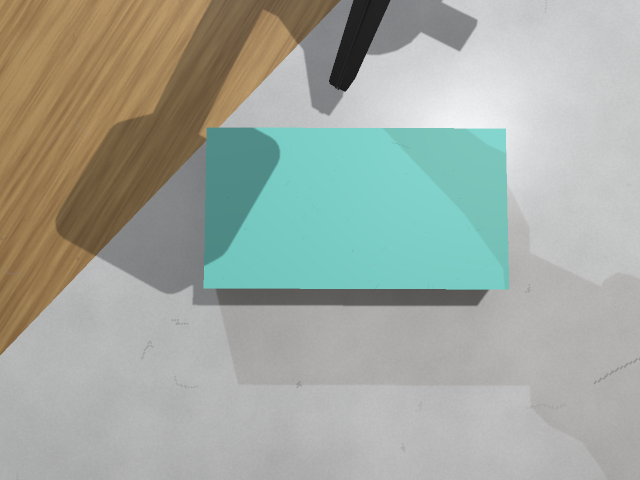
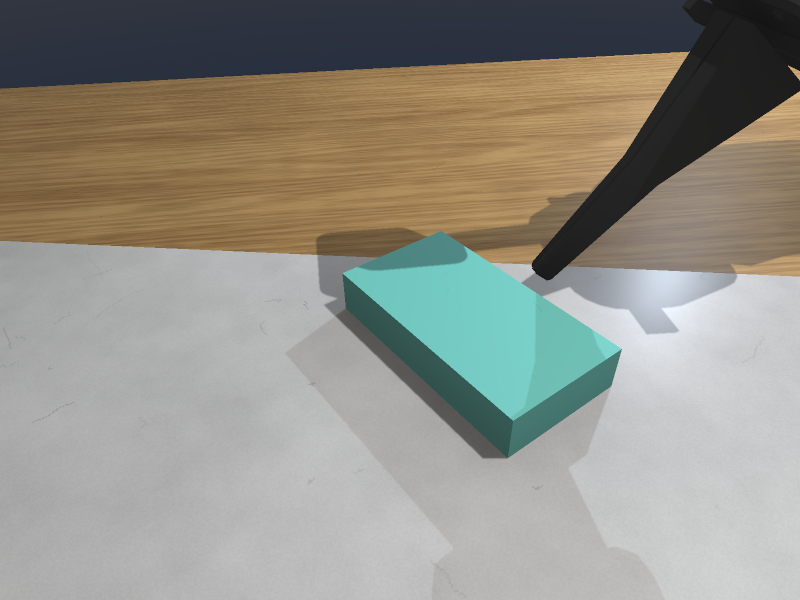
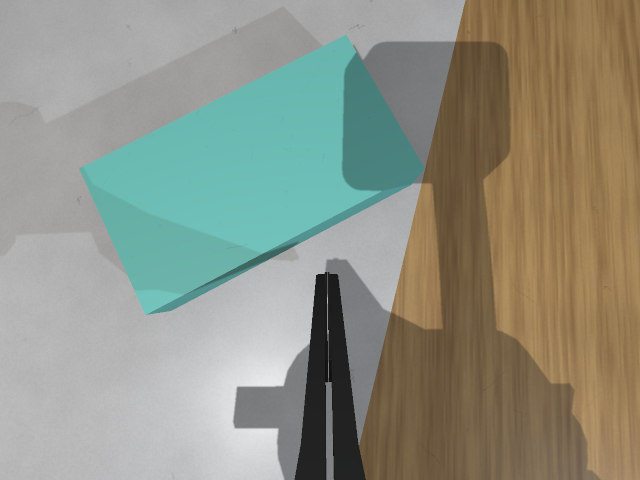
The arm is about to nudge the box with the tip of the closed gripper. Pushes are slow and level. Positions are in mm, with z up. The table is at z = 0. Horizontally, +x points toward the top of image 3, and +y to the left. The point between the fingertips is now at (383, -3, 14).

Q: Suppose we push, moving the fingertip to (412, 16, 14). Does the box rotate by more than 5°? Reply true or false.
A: false

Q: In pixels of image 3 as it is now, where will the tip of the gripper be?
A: (273, 200)

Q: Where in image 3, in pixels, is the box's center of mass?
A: (255, 177)

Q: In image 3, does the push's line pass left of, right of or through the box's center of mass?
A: Through it

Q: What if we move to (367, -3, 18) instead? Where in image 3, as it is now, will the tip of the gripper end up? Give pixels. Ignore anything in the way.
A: (327, 330)

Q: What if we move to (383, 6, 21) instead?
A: (299, 282)

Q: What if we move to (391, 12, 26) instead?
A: (277, 258)

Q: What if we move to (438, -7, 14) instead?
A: (336, 132)
